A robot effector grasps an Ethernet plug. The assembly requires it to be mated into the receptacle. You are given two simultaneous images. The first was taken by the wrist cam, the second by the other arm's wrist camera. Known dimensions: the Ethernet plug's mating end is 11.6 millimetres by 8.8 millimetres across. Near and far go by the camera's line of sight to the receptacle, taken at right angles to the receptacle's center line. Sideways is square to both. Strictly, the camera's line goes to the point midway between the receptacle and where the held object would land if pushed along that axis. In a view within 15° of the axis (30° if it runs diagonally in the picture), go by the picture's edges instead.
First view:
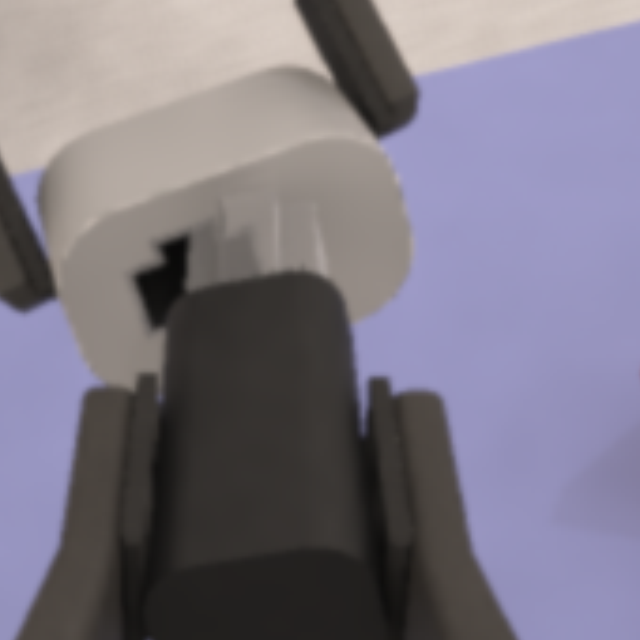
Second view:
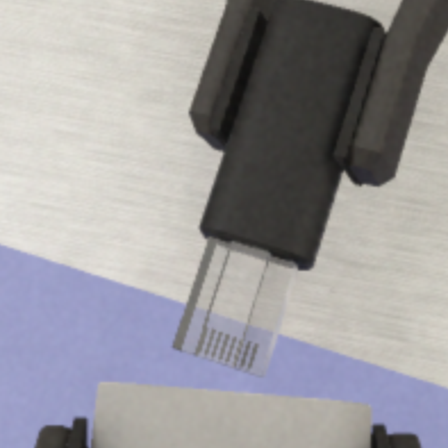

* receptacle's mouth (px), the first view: (199,281)
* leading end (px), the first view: (258,239)
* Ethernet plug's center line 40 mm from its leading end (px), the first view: (263,536)
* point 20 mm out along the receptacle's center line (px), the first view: (249,401)
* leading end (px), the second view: (218,363)
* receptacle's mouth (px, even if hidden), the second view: (267,397)
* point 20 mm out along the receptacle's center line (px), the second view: (278,246)
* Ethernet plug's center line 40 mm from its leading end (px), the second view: (311,77)
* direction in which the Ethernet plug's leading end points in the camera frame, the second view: [-0.31, 0.93, -0.19]
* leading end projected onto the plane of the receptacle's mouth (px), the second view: (216,391)
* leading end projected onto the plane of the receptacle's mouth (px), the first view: (249,222)
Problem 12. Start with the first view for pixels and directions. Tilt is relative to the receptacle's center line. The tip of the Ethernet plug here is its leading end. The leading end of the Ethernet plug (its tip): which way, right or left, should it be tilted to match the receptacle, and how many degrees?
Left, 13.3°
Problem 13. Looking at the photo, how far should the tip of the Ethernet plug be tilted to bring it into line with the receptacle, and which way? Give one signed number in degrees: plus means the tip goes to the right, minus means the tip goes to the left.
-13.3°
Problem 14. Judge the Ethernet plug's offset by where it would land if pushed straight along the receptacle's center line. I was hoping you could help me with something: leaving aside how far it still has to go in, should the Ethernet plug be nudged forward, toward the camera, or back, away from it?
back
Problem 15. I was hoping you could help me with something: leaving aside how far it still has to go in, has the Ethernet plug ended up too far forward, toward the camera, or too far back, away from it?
forward
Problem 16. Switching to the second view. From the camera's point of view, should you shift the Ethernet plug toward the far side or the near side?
The far side
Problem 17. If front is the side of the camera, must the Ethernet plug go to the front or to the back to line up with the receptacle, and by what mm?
To the back, 4.1 mm.
